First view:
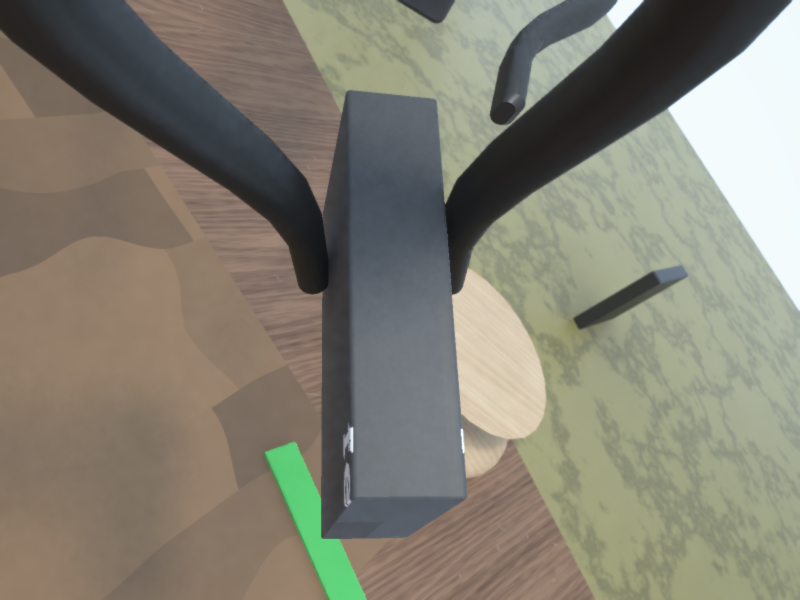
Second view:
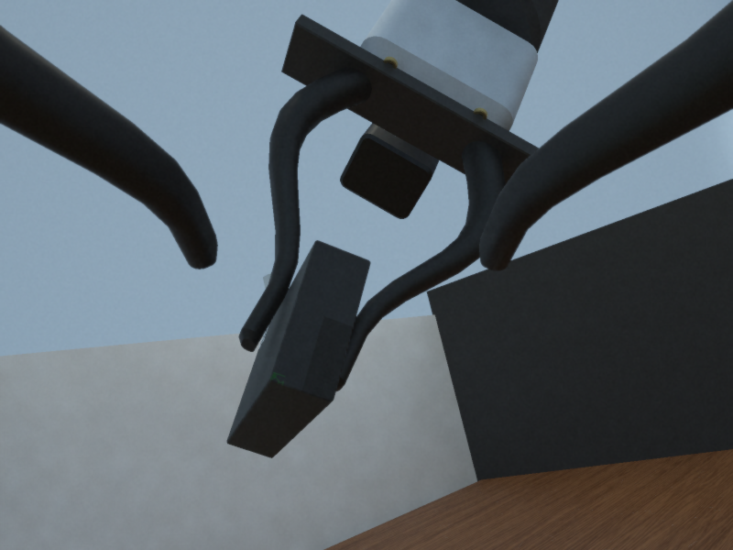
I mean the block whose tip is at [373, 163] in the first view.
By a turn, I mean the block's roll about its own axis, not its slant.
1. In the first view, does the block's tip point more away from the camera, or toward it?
Away

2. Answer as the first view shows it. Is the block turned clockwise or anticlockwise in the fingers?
Clockwise
